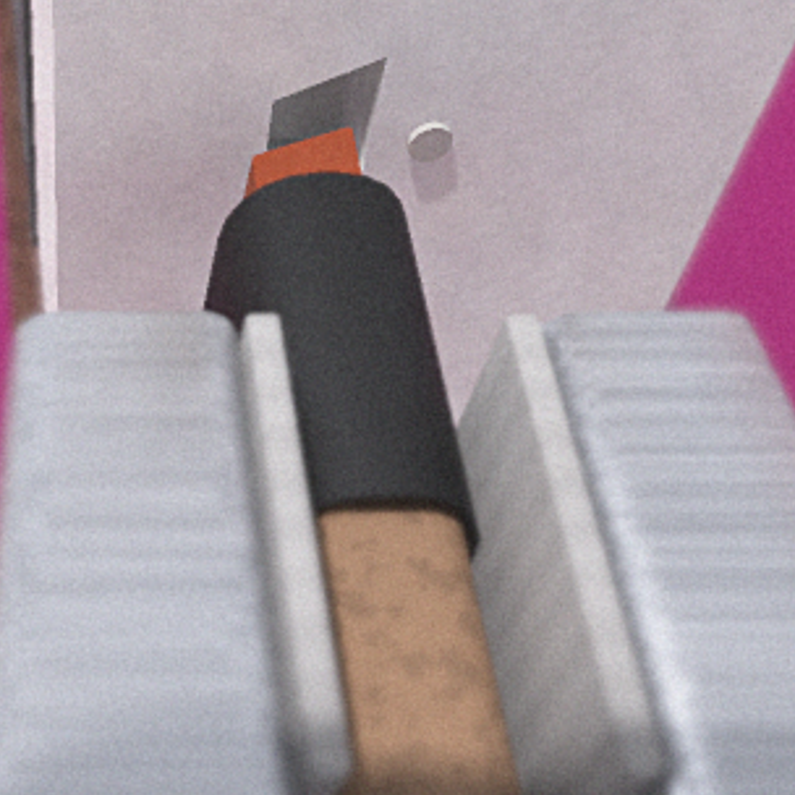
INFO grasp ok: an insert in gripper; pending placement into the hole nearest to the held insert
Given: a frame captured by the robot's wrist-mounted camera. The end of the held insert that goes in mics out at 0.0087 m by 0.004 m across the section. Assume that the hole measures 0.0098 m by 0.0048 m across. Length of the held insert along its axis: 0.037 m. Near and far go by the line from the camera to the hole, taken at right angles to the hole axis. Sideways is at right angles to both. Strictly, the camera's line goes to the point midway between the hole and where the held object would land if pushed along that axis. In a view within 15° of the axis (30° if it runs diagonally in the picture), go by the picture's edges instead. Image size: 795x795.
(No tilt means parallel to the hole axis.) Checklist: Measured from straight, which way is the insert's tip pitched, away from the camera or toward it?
The tip is pitched 3° away from the camera.
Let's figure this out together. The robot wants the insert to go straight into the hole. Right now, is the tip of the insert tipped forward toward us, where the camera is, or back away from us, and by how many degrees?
Back away from us, 3 degrees.
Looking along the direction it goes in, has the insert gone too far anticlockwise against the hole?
No
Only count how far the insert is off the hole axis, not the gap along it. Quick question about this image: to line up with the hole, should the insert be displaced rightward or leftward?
It should be displaced rightward.
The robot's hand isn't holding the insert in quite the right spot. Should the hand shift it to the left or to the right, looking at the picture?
It should shift it to the right.
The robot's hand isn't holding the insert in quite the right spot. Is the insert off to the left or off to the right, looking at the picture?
It's off to the left.
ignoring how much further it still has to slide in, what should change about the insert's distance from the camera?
make it farther
